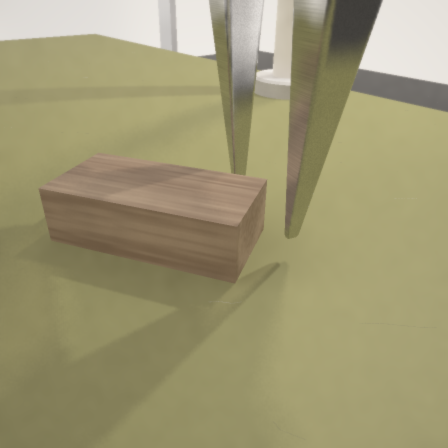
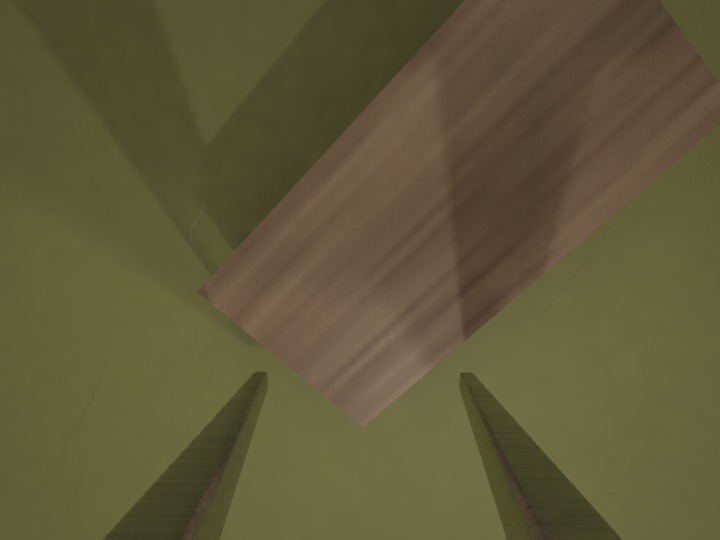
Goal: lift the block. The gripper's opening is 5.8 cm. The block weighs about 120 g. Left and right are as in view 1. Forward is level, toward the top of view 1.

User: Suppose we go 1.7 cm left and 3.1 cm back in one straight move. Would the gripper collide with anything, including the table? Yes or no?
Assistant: Yes
